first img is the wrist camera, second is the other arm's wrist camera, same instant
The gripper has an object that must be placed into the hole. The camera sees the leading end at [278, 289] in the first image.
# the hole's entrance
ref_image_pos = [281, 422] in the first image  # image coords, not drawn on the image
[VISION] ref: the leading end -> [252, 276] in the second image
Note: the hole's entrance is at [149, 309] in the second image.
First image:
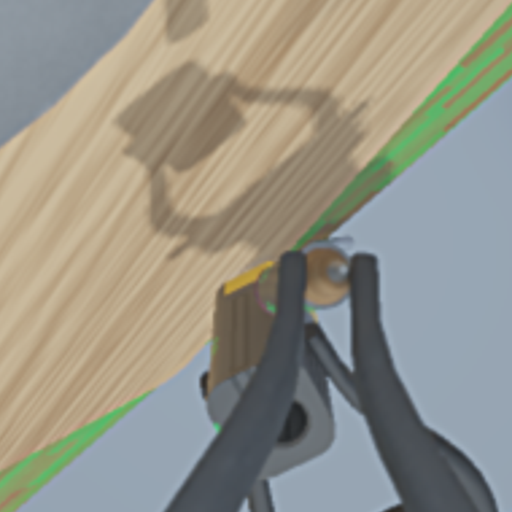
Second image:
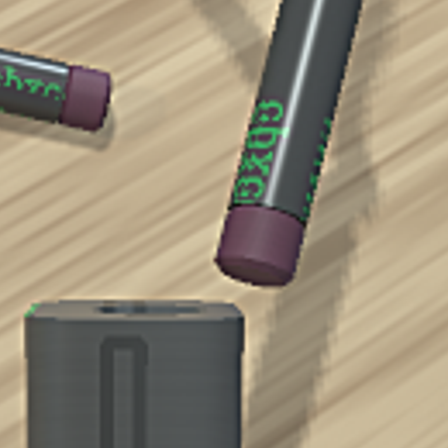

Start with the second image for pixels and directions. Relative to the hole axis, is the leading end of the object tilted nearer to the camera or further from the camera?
Nearer
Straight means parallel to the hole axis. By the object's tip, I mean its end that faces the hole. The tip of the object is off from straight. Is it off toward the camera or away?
toward
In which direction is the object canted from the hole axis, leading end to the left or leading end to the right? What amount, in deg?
13° left
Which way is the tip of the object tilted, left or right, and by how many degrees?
Left, 13 degrees
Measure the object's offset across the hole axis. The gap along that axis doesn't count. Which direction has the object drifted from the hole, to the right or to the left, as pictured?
It has drifted to the right.
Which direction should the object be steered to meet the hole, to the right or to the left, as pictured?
It should be steered to the left.
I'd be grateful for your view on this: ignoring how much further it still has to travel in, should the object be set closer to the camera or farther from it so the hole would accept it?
closer
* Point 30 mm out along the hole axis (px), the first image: [285, 484]
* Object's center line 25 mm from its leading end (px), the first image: [292, 285]
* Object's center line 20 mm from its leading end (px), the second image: [286, 141]
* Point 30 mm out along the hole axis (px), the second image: [151, 50]
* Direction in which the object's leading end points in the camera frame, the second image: [-0.25, 0.96, -0.09]
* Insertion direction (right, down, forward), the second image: [0.00, 0.98, 0.19]
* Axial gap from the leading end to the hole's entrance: 2.1 mm
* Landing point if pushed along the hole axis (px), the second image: [251, 292]
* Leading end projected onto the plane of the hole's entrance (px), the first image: [278, 286]
